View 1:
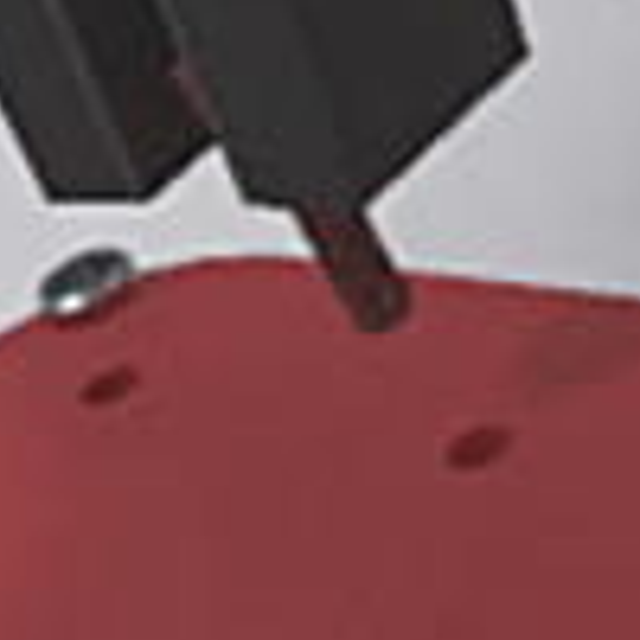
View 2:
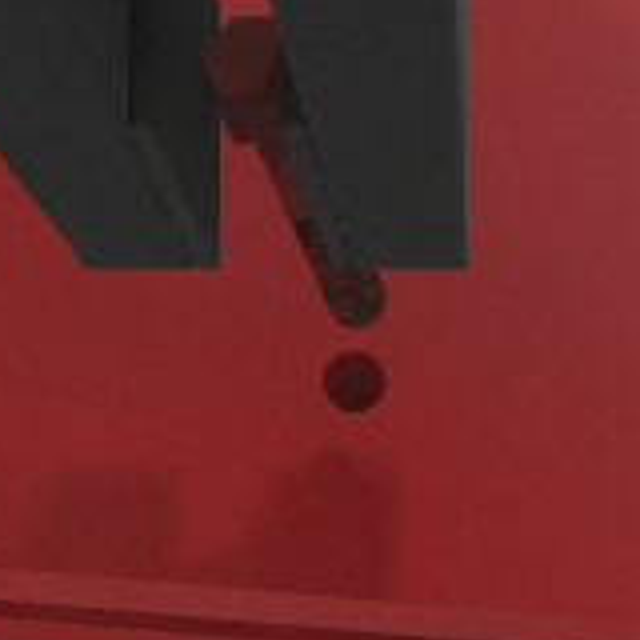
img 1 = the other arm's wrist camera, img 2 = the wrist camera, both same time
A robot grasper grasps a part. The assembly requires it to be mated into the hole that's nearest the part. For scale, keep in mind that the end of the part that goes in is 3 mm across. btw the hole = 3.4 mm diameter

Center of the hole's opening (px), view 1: (479,447)
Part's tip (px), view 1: (383,310)
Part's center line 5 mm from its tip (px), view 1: (341,236)
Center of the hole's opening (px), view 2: (354,381)
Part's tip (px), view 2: (359,305)
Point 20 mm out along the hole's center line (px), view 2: (300,211)
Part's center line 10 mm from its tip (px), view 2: (301,170)
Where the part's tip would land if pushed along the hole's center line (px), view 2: (377,368)
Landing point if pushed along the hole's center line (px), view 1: (449,454)
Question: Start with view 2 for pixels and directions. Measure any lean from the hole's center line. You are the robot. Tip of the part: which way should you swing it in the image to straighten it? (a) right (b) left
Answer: b
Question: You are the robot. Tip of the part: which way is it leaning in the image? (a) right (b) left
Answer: a
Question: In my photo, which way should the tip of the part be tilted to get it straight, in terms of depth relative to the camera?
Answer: Away from the camera
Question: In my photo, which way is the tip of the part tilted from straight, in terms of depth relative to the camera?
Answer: Toward the camera
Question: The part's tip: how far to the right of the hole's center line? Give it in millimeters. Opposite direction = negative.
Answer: +1.4
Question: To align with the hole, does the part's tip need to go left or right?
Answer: Left
